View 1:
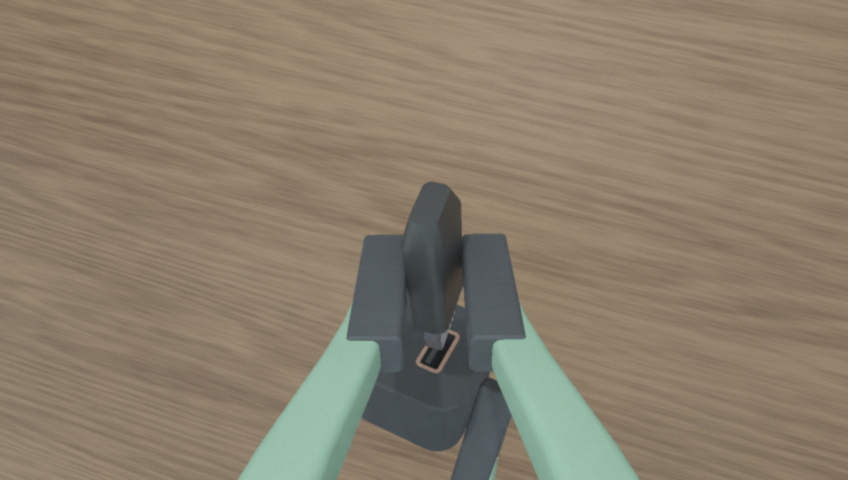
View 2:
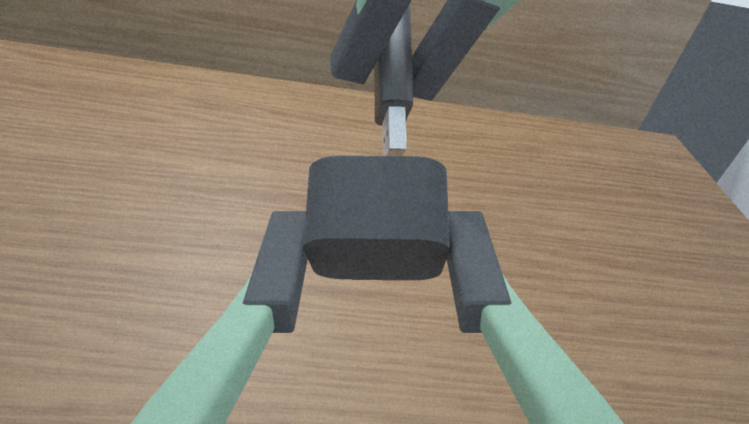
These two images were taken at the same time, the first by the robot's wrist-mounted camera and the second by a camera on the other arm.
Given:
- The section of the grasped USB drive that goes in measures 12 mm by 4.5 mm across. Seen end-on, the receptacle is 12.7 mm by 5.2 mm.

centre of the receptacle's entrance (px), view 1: [438, 349]
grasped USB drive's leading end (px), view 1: [440, 328]
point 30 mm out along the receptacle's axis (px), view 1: [445, 270]
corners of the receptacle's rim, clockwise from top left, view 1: [439, 329], [456, 336], [436, 370], [418, 362]
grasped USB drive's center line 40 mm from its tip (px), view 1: [432, 229]
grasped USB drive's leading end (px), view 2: [394, 156]
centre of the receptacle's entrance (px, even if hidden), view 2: [393, 186]
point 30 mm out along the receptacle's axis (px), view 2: [394, 91]
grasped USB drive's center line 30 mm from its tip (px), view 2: [391, 55]
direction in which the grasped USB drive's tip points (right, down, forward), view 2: [0.02, 0.98, -0.21]
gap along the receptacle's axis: 8.8 mm
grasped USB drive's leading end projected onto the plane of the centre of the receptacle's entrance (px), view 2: [394, 186]
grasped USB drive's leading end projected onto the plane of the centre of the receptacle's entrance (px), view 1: [438, 349]
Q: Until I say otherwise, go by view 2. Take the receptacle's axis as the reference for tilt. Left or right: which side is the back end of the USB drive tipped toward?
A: Left
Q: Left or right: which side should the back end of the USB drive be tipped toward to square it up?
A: Right
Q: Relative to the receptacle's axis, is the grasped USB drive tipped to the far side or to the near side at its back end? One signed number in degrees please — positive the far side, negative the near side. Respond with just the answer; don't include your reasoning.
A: -10
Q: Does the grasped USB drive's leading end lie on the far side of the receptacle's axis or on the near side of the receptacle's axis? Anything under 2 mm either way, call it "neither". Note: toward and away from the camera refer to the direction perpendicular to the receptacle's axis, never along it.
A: neither
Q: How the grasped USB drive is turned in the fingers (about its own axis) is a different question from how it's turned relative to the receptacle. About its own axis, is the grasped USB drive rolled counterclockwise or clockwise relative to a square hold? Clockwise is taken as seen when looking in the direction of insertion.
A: clockwise
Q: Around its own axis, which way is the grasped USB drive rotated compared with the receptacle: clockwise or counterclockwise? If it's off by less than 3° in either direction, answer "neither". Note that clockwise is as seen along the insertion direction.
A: counterclockwise
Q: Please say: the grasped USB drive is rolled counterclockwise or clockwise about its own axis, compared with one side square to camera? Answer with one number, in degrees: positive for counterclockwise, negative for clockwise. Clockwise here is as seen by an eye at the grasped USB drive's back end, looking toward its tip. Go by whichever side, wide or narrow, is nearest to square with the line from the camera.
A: +10
